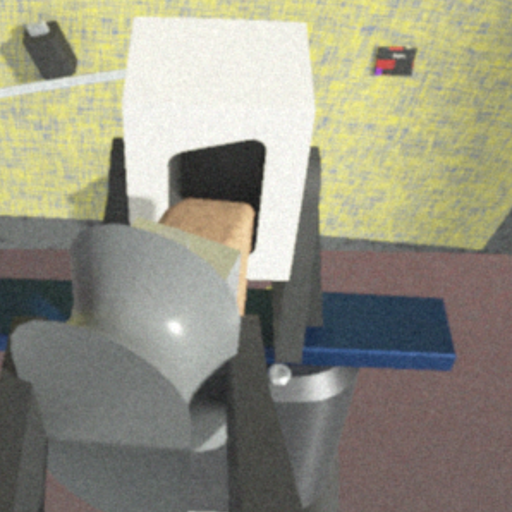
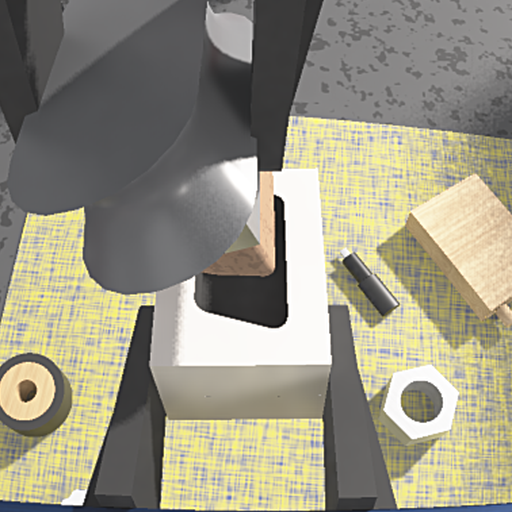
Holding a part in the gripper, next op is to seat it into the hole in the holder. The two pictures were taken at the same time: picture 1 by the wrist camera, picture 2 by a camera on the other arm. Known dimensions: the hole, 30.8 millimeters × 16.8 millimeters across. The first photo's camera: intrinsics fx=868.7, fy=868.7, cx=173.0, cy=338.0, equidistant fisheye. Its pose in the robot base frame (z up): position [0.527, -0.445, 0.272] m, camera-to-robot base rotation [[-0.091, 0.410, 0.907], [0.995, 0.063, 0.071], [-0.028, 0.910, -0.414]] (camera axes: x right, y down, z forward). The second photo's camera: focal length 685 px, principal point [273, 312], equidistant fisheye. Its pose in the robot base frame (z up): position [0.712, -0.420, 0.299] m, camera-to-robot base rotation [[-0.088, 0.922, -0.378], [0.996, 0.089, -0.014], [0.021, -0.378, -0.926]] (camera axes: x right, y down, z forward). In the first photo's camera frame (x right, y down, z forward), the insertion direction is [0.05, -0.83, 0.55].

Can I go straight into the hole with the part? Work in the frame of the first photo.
No. Swing the part's tail end 21 deg to the right, pivoting on its leading end. Then push it straight in.
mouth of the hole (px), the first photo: [214, 200]
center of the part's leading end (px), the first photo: [214, 244]
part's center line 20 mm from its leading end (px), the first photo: [167, 332]
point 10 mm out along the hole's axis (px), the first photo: [213, 243]
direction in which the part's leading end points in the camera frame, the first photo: [0.40, -0.76, 0.51]
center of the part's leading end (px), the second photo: [240, 224]
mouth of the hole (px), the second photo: [241, 257]
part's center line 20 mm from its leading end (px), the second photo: [188, 148]
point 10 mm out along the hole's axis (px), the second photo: [239, 223]
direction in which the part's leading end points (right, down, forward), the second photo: [0.36, 0.49, 0.80]
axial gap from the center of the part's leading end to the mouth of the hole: 0.0099 m
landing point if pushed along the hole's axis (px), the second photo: [242, 258]
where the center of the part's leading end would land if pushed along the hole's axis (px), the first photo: [215, 201]
